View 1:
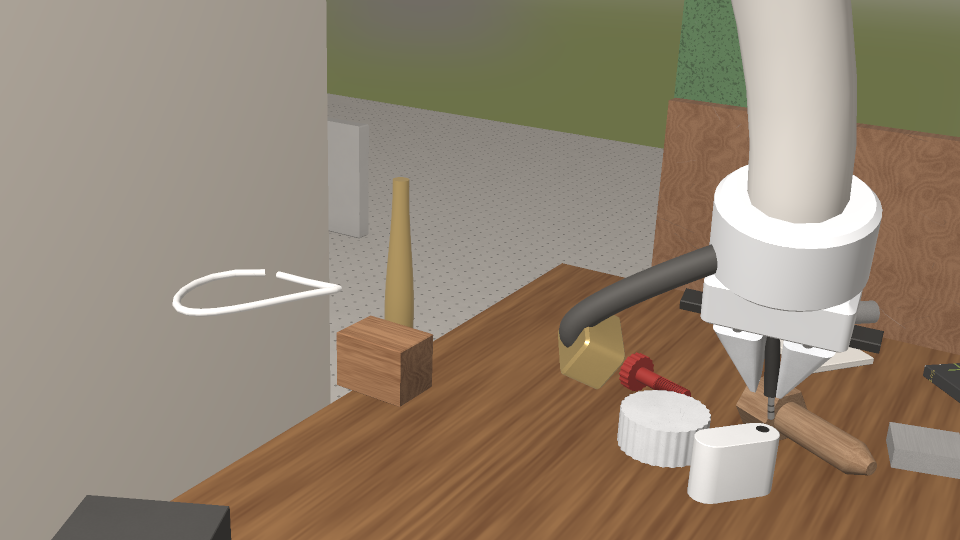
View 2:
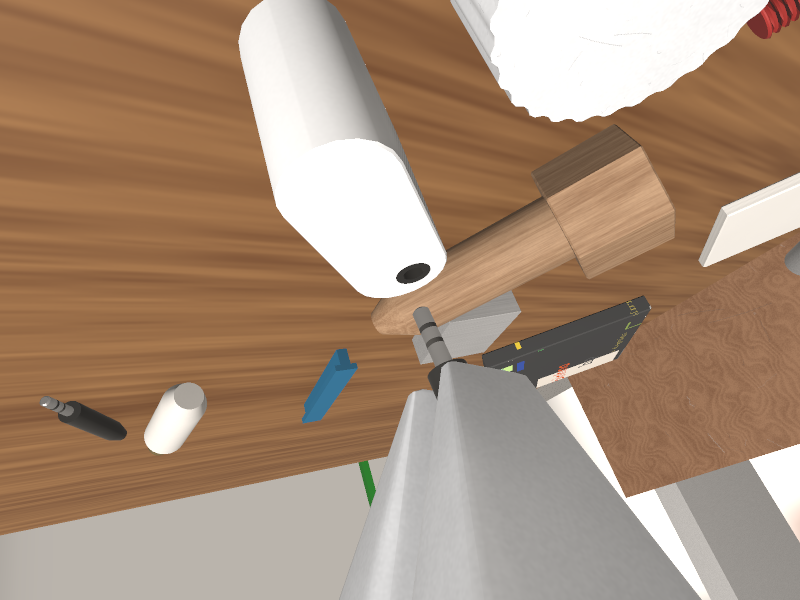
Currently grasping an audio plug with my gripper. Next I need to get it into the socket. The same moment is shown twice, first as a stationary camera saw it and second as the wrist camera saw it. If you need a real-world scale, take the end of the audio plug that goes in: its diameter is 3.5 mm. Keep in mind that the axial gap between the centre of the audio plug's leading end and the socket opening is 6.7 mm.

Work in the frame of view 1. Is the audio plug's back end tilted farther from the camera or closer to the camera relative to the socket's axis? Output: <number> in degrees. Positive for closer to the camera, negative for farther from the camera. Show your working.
Tip at (770, 418)
30 mm back along its center line: (772, 366)
If it were straight, that would be at (778, 367)
The difference has a component of 0.3 px farther from the camera
At about 0.78 px/mm, that's 0.3 / 0.78 = 0.4 mm
Its back end leans asin(0.4 / 30) = 1° that way, so its tip points closer to the camera
So: -1
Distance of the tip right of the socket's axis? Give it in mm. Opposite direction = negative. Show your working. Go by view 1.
Tip at (770, 418), socket at (762, 429)
Gap along the axis ≈ 6.7 mm
Pushed straight in, it lands at (769, 429)
Its miss has a component of 6.4 px right
Scale that way ≈ 1.96 px/mm
Offset = 6.4 / 1.96 = 3.3 mm
So: 3.3
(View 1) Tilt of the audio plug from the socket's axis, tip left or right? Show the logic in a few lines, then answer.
Tip at (770, 418)
30 mm back along its center line: (772, 366)
If it were straight, that would be at (778, 367)
The difference has a component of 6.7 px left
At about 2.0 px/mm, that's 6.7 / 2.0 = 3.4 mm
Its back end leans asin(3.4 / 30) = 7° that way, so its tip points right
So: Right
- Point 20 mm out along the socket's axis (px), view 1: (767, 395)
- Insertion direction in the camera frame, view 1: [-0.04, 0.94, 0.35]
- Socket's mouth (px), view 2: (413, 273)
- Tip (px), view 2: (419, 310)
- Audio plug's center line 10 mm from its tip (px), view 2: (438, 351)
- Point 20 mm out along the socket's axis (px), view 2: (446, 363)
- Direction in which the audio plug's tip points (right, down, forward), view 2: [-0.34, -0.78, 0.52]
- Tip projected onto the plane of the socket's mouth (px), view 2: (409, 282)
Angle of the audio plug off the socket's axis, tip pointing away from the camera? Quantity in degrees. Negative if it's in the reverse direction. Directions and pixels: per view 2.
5
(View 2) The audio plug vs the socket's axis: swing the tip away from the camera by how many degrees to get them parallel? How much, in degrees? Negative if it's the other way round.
-5
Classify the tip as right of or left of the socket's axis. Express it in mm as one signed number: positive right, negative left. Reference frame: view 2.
-1.3
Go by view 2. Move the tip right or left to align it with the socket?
Right
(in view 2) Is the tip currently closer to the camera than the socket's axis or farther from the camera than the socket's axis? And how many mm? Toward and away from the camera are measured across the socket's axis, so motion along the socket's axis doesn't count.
Farther, 3.0 mm
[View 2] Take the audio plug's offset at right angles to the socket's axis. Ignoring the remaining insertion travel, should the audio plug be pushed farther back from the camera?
No.
